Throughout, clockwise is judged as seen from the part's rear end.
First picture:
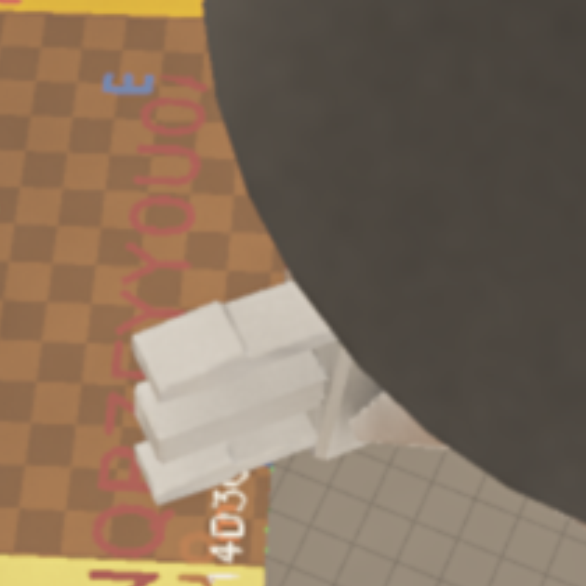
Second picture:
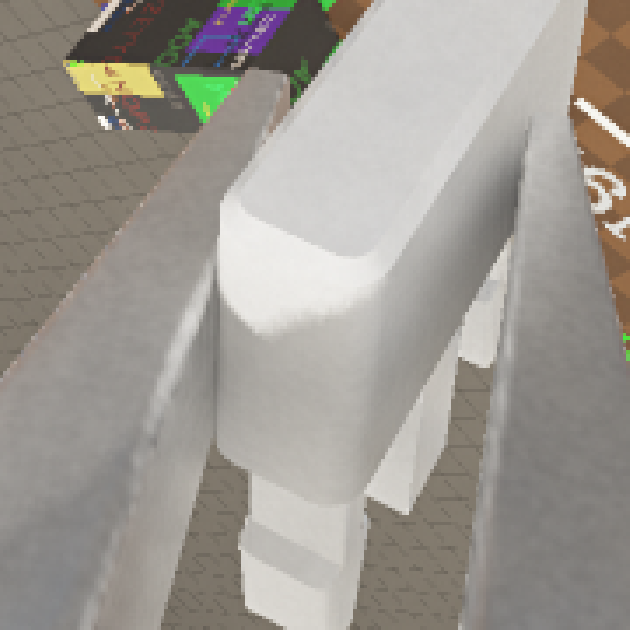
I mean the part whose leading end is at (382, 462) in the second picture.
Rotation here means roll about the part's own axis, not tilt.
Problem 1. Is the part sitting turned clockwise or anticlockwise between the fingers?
clockwise
